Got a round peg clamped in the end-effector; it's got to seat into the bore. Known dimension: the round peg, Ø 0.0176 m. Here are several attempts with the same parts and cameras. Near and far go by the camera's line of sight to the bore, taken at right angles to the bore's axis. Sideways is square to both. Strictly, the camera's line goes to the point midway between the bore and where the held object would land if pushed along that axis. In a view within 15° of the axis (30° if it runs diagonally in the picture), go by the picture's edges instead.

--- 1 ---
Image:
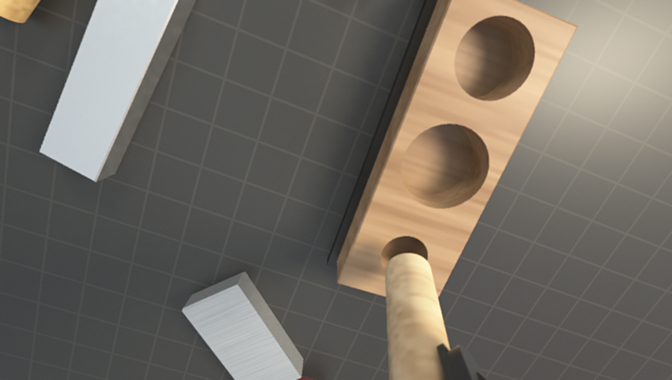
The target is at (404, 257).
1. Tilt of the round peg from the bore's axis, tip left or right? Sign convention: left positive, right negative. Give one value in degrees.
-8.1
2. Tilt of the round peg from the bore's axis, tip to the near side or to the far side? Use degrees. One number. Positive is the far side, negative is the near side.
-3.3
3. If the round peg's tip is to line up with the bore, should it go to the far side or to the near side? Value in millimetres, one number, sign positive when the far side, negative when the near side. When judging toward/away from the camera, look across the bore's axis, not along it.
+2
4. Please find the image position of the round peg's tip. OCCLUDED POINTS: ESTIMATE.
(407, 268)
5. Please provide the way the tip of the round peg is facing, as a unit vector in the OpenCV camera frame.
[0.10, -0.41, 0.91]
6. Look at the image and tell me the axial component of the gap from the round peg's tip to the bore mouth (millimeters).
12

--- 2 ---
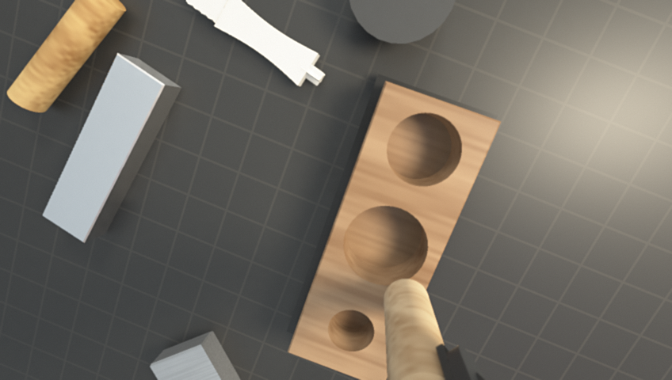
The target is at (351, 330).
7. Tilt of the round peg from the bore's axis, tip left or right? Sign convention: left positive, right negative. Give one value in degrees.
-1.0
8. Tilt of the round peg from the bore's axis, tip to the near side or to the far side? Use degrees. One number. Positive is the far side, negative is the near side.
+3.0
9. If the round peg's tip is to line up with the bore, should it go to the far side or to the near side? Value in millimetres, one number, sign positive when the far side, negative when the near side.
+19
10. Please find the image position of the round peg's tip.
(405, 297)
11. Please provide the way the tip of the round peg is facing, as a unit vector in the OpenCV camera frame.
[0.11, -0.13, 0.98]
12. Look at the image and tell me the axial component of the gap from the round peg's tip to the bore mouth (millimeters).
5

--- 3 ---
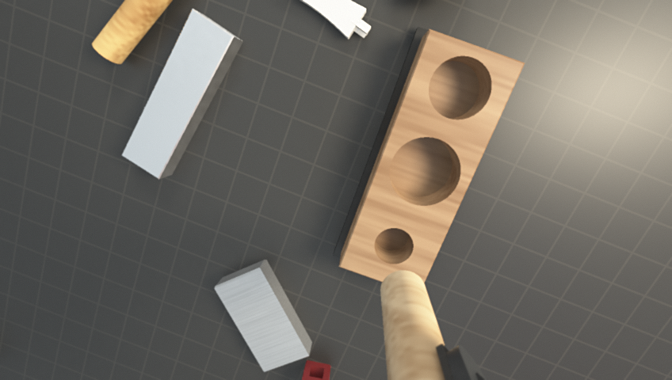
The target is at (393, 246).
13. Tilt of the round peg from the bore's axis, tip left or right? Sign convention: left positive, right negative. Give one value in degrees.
0.0
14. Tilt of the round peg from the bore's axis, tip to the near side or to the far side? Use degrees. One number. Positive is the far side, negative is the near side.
0.0
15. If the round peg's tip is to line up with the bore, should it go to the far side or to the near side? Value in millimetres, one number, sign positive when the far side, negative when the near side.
0
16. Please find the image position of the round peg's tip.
(402, 287)
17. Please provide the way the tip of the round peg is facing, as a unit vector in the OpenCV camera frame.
[0.08, -0.22, 0.97]
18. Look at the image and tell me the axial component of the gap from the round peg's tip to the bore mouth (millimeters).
40

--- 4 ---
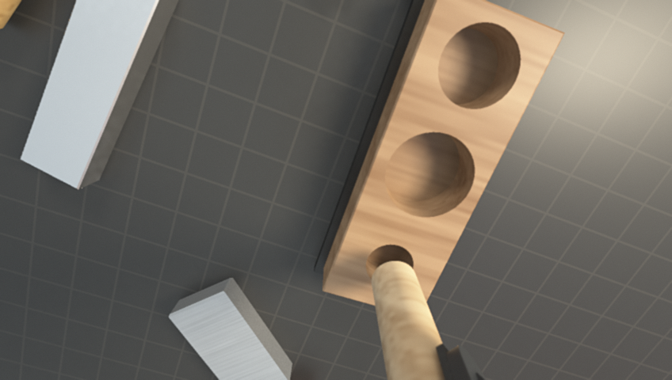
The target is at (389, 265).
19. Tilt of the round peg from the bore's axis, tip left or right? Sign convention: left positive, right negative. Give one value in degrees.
+0.2
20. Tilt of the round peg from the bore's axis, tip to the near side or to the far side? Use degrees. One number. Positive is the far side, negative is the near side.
-0.1
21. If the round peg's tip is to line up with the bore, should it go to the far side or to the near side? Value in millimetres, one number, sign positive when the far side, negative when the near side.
0
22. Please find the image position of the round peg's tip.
(392, 277)
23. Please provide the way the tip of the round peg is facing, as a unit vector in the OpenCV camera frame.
[-0.01, -0.32, 0.95]
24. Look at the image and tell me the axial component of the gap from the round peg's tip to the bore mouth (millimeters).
9
